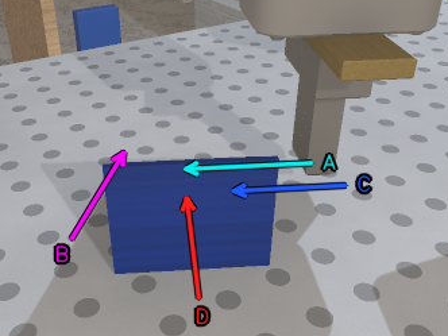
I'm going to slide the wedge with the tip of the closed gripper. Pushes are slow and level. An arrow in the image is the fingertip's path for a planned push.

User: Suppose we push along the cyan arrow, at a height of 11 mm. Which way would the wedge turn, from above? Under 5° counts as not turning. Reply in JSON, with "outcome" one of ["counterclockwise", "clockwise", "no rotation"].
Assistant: {"outcome": "counterclockwise"}

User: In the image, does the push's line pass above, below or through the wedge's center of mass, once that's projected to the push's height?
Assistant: Above it

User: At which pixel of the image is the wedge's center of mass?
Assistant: (187, 194)

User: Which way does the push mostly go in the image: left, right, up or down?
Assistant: left
